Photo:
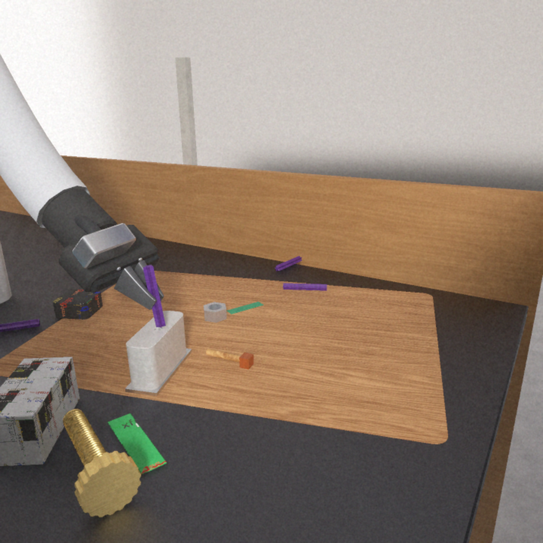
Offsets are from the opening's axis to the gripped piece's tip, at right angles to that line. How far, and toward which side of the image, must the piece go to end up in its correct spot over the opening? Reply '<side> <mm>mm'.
left 3.1mm
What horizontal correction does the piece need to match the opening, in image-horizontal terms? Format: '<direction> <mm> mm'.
left 3.1 mm
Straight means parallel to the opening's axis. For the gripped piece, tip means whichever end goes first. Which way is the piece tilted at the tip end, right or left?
Right
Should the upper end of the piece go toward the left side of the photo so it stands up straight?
No
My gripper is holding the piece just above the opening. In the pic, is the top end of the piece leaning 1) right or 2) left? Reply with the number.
2
